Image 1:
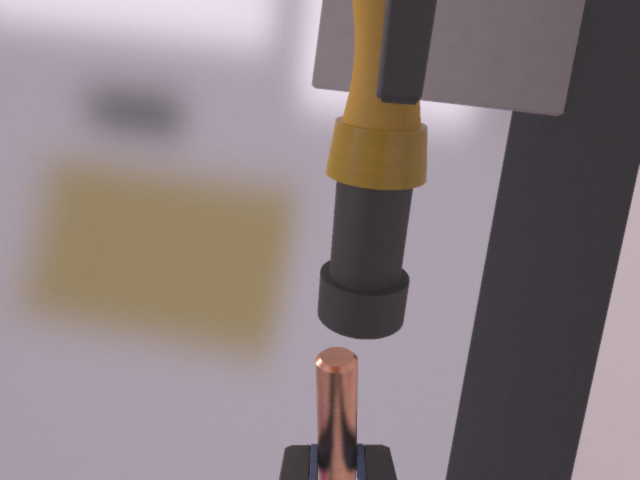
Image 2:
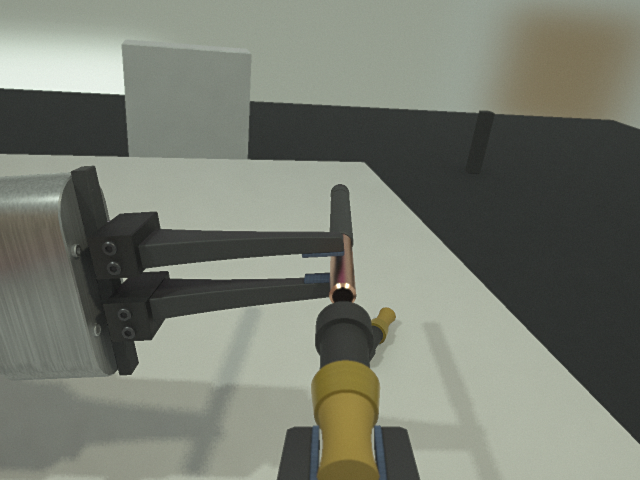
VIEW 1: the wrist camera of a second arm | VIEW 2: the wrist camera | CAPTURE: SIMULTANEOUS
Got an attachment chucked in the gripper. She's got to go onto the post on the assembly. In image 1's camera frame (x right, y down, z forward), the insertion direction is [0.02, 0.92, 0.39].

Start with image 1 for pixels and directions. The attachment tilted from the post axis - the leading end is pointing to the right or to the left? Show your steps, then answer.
Leading end at (360, 315)
30 mm back along its center line: (374, 181)
If it were straight, that would be at (362, 180)
The difference has a component of 12.4 px to the right
At about 5.22 px/mm, that's 12.4 / 5.22 = 2.4 mm
Its rear end leans asin(2.4 / 30) = 5° that way, so its leading end points to the left
Answer: Left
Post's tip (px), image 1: (336, 356)
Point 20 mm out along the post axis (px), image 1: (336, 276)
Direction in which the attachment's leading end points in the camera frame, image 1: [-0.06, 0.92, 0.39]
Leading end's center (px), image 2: (343, 324)
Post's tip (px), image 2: (342, 296)
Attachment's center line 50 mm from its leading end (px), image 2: (346, 441)
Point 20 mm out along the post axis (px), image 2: (343, 325)
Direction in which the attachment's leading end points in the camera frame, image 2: [0.03, -0.42, 0.91]
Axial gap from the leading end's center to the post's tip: 10.5 mm
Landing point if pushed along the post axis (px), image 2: (343, 309)
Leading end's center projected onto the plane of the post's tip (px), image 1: (359, 356)
